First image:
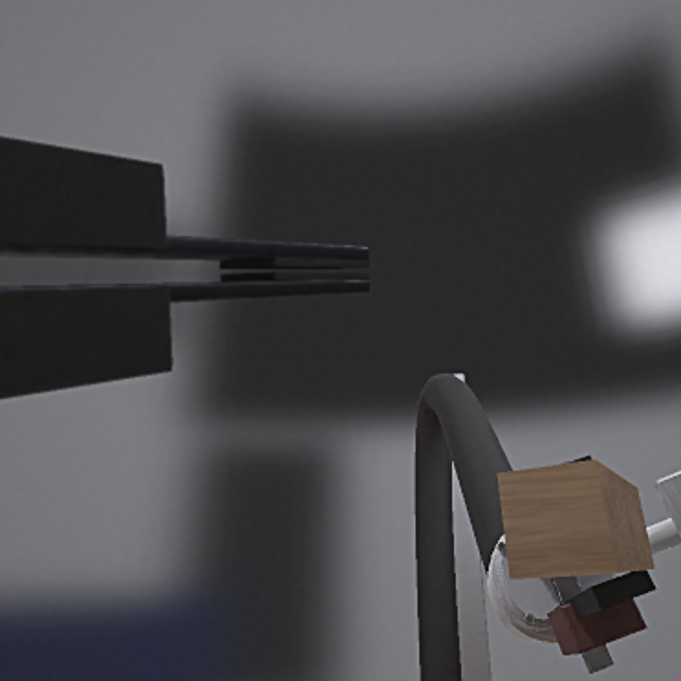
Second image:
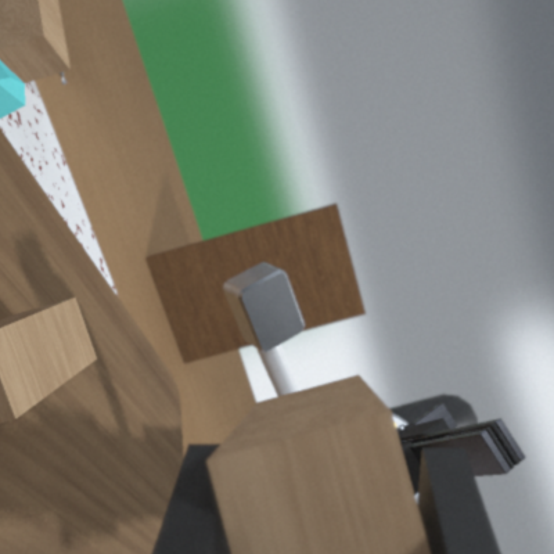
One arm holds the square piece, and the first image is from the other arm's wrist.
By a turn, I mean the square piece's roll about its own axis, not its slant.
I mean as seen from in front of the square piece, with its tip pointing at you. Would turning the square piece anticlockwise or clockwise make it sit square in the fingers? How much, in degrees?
16 degrees anticlockwise

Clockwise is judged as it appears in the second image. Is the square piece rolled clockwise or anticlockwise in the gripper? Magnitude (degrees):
16 degrees anticlockwise

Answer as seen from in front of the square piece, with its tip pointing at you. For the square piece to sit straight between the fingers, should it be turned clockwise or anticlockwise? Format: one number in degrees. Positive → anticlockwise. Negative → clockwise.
16

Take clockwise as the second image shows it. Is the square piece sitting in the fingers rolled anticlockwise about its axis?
yes
